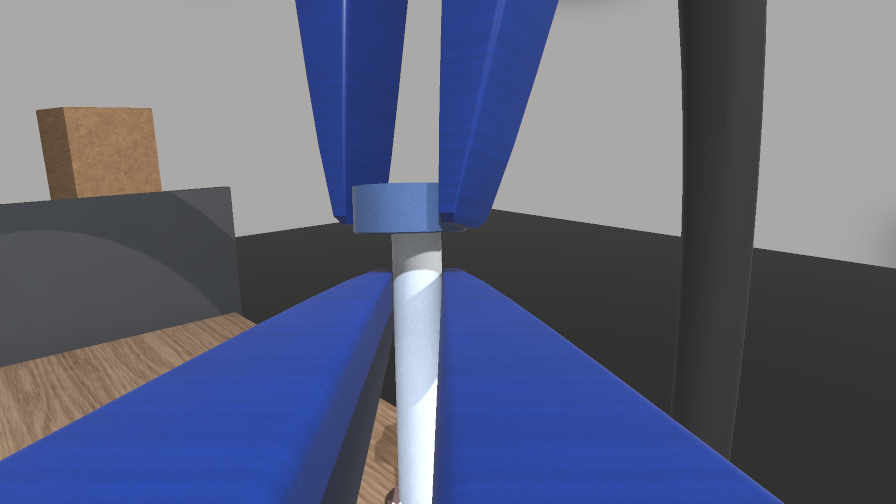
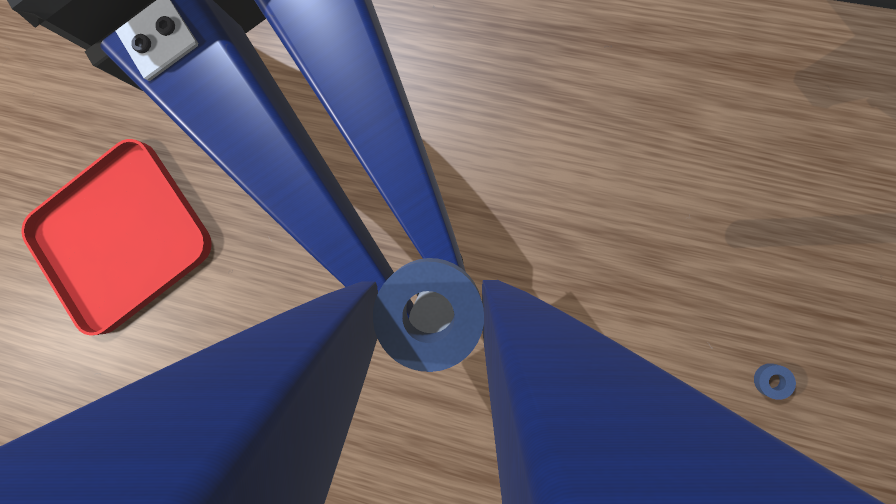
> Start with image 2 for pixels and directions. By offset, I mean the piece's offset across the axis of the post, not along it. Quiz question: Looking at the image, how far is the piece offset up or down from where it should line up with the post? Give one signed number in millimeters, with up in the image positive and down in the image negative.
+2.6 mm

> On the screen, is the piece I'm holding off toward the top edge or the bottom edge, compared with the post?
top

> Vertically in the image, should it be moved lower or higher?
Lower
